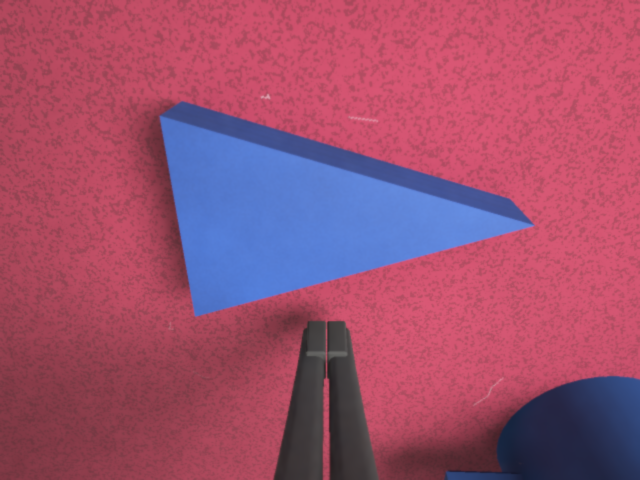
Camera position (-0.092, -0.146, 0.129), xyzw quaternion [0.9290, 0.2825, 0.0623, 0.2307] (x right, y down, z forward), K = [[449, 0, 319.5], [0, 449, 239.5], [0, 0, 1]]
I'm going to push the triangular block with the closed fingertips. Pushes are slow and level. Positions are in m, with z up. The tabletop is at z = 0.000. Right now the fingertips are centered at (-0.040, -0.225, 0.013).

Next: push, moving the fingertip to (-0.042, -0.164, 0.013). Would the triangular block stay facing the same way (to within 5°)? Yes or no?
No
